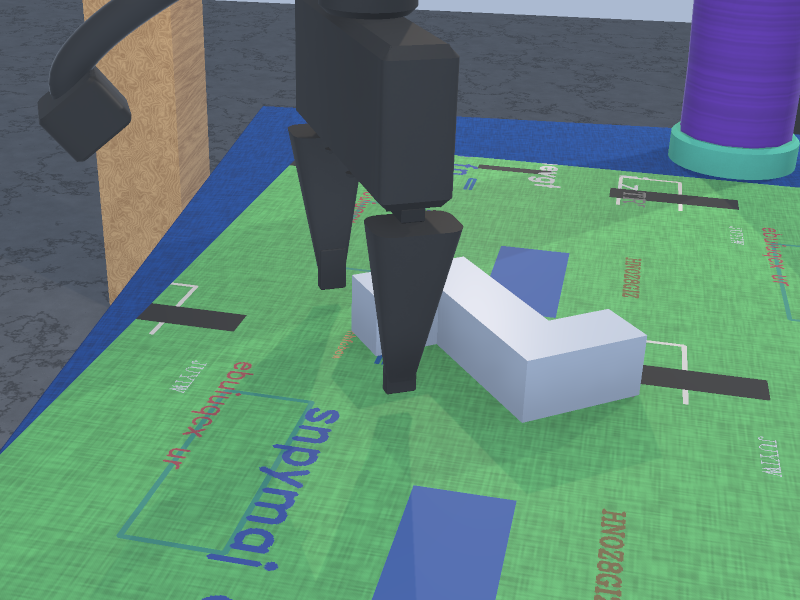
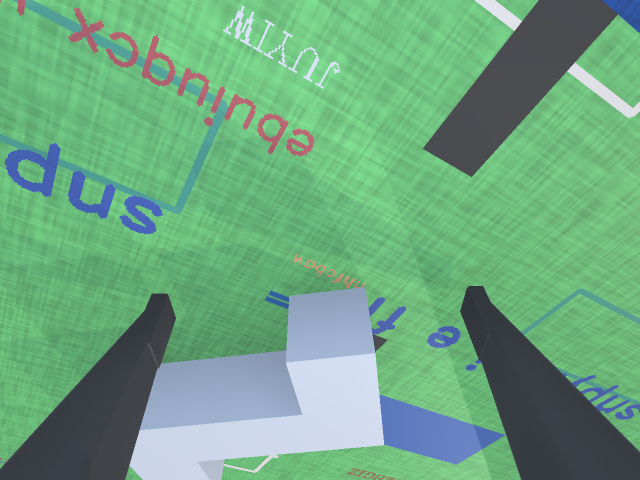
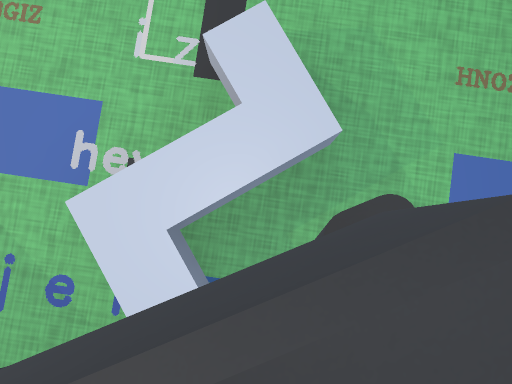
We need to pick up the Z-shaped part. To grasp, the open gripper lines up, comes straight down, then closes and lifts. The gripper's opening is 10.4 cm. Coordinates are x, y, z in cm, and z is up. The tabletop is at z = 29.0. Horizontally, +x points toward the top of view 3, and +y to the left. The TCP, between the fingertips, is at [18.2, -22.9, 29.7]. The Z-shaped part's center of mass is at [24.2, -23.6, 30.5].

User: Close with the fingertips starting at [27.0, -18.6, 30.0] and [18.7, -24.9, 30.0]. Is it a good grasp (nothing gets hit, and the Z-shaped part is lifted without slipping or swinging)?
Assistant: Yes.
